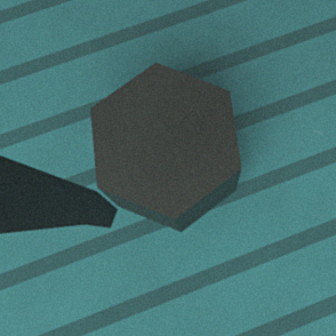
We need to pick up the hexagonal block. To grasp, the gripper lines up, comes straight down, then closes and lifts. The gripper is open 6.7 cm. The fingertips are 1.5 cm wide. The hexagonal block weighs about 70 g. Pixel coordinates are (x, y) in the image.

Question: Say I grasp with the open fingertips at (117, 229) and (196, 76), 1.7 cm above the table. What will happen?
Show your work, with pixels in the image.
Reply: Way in: clear.
The fingers overlap it by 2.1 cm from their tips.
Width at the pads: 4.9 cm
Once gripped, the pads press on it head-on.
Weight: about 70 g
Center of mass: (169, 152), 0.4 cm horizontally from the middle of where it's gripped
The pads can hold that.
Answer: It's held firmly, and lifts cleanly.
